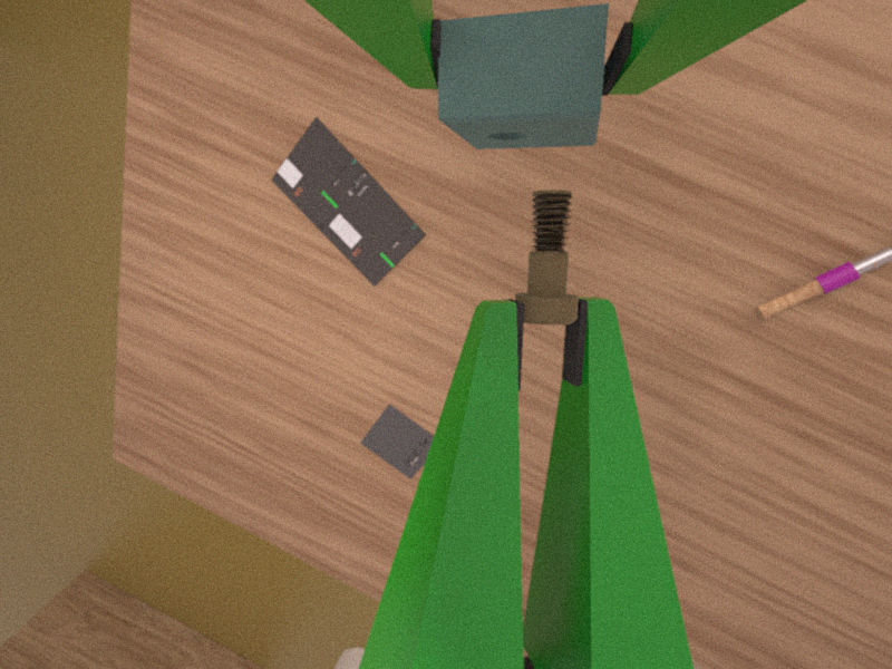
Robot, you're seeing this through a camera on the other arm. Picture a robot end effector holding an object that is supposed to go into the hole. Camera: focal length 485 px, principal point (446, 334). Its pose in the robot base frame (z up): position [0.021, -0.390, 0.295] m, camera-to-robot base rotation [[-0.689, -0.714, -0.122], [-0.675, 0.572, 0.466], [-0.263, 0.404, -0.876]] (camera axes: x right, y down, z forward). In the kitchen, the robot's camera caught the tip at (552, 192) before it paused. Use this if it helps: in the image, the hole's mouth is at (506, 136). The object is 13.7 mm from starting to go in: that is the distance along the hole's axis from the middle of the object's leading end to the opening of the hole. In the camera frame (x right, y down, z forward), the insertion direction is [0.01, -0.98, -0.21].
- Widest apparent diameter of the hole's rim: 39 px
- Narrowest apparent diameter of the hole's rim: 7 px
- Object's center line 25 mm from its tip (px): (545, 319)
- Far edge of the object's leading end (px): (551, 194)
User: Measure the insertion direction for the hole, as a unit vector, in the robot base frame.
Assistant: [0.71, -0.67, -0.21]
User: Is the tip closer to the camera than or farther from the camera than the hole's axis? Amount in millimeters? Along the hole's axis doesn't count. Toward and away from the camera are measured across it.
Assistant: Closer, 19.0 mm
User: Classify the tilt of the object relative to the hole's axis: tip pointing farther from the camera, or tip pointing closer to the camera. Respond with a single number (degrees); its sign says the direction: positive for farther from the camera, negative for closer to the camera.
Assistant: 2
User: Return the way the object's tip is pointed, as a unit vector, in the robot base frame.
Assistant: [0.71, -0.66, -0.25]
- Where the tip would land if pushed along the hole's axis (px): (556, 116)
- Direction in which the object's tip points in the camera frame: [0.02, -0.98, -0.17]
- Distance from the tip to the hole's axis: 21.4 mm
